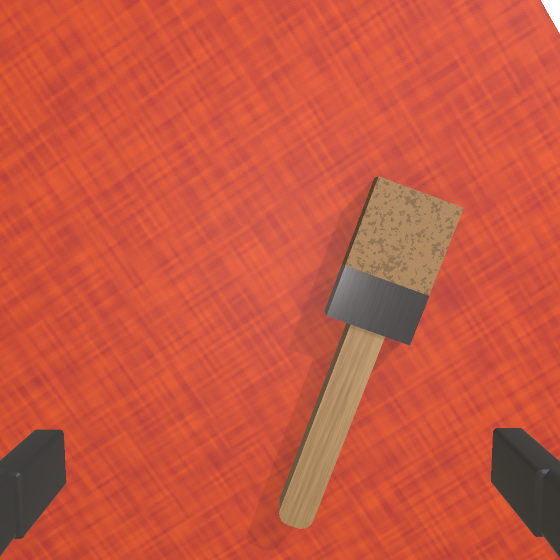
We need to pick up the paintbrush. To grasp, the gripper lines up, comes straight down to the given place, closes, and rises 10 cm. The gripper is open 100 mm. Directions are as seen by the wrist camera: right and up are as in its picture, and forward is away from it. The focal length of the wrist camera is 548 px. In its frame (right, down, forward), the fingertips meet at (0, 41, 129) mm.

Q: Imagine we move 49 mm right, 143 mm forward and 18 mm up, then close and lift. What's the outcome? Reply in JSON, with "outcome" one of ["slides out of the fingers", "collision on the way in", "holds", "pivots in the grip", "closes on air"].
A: {"outcome": "holds"}
